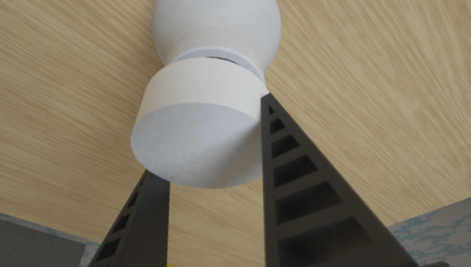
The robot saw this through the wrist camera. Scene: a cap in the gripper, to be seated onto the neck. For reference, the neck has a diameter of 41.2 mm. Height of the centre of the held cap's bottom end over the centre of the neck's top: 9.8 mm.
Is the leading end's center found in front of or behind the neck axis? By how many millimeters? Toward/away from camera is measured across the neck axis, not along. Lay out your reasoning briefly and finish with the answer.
Leading end at [209, 110], neck at [213, 95]
Gap along the axis ≈ 9.8 mm
Pushed straight on, it lands at [210, 93]
Its miss has a component of 1.5 px toward the viewer
Scale that way ≈ 2.05 px/mm
Offset = 1.5 / 2.05 = 0.7 mm
Answer: 0.7 mm in front
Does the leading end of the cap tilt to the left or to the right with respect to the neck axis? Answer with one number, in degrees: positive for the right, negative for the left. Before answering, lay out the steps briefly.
Leading end at [209, 110]
10 mm back along its center line: [206, 131]
If it were straight, that would be at [207, 129]
The difference has a component of 0.8 px to the left
At about 2.94 px/mm, that's 0.8 / 2.94 = 0.3 mm
Its back end leans asin(0.3 / 10) = 2° that way, so its leading end points to the right
Answer: 2
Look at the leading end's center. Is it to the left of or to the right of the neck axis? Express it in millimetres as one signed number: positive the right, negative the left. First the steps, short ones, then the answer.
Leading end at [209, 110], neck at [213, 95]
Gap along the axis ≈ 9.8 mm
Pushed straight on, it lands at [210, 93]
Its miss has a component of 3.3 px to the left
Scale that way ≈ 2.57 px/mm
Offset = 3.3 / 2.57 = 1.3 mm
Answer: -1.3
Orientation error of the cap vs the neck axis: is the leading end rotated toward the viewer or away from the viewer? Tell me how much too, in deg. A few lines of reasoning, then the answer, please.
If it were straight, the cap would be seen about 41° from end-on
It's seen about 46° from end-on
Its back end leans 46 - 41 = 5° away from the viewer, so its leading end points toward the viewer
Answer: 5° toward
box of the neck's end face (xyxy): [162, 49, 264, 131]
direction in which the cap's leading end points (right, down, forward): [0.02, -0.77, 0.64]
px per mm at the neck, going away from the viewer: 2.0
